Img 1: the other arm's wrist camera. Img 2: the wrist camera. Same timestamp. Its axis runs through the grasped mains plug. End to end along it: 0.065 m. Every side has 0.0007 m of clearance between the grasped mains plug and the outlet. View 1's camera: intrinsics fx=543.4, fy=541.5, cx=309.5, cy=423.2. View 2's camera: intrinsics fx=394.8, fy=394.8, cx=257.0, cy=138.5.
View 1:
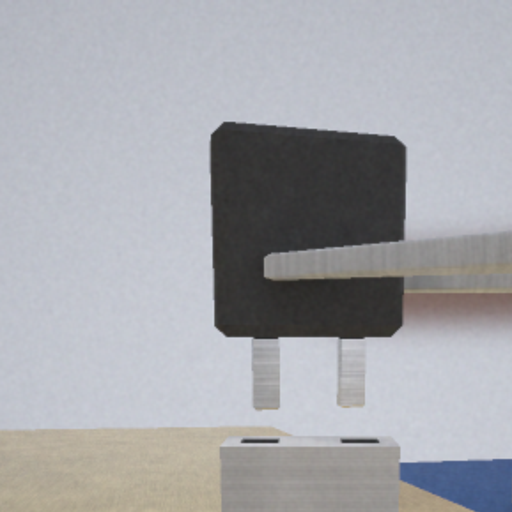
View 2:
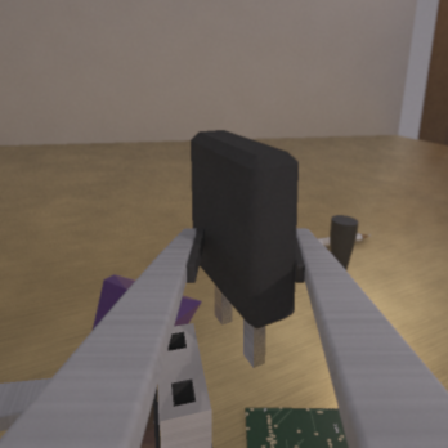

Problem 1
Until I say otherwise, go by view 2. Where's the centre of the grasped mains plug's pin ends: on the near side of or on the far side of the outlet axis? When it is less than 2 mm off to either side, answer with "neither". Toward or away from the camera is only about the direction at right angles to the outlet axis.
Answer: far side
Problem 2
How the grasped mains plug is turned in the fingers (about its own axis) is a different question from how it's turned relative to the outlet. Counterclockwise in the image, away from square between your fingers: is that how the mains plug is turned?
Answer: Yes
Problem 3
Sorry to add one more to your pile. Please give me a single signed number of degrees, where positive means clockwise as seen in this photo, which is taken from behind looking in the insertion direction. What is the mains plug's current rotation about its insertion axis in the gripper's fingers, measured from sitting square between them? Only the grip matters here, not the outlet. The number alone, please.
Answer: -28
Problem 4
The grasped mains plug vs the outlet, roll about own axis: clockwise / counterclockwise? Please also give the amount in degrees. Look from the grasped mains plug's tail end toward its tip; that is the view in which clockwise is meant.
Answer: counterclockwise, 13°
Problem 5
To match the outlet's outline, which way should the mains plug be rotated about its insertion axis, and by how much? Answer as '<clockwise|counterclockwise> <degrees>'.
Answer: clockwise 13
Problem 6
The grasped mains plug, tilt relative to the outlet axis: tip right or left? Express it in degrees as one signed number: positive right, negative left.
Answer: 0
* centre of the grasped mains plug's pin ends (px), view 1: [309, 407]
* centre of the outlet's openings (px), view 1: [310, 440]
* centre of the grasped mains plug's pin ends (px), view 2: [237, 338]
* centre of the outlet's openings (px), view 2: [179, 364]
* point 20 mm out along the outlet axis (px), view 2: [177, 306]
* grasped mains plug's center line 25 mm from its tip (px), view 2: [237, 266]
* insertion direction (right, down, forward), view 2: [-0.01, 0.98, 0.18]
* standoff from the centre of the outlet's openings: 5.2 mm
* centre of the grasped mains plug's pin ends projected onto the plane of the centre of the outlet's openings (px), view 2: [237, 352]
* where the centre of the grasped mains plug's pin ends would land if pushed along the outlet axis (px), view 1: [309, 427]
